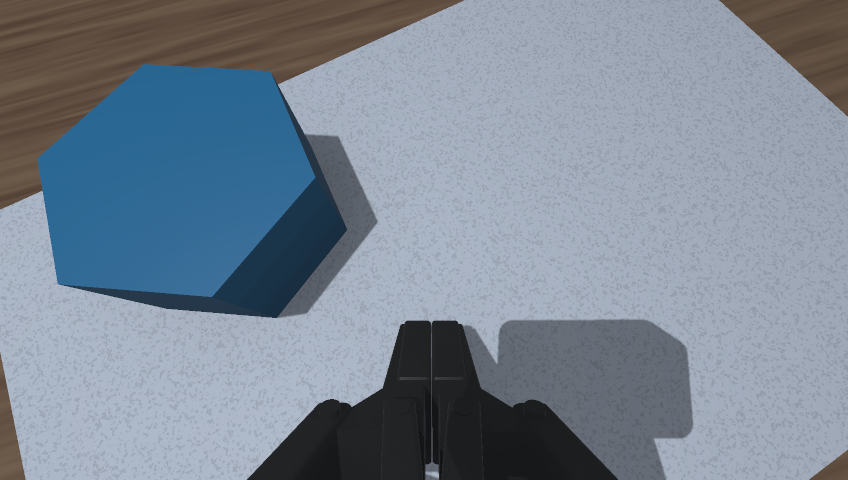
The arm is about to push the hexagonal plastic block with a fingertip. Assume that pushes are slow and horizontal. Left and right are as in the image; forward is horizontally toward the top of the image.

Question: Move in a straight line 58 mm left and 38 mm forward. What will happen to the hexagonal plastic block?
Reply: It slides along with almost no turn.

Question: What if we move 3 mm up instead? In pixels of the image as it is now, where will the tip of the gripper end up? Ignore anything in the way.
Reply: [431, 356]

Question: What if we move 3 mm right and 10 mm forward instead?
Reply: [440, 326]

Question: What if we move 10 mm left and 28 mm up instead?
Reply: [393, 353]
